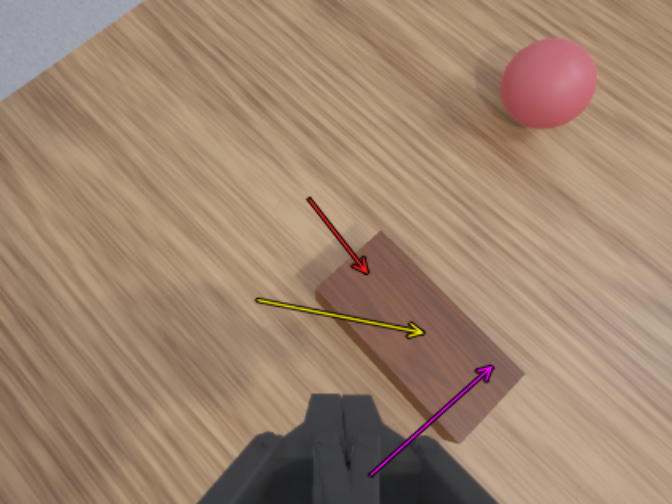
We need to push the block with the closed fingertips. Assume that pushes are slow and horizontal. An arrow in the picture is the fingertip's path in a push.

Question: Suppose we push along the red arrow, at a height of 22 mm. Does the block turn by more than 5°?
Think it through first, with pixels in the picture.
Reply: The push goes from (309, 199) to (366, 272).
In the picture, it goes mostly down.
The center of mass is at (411, 333).
The push's line passes through the center of mass.
Pushing down, through the center of mass, slides it with almost no turn.
Answer: No
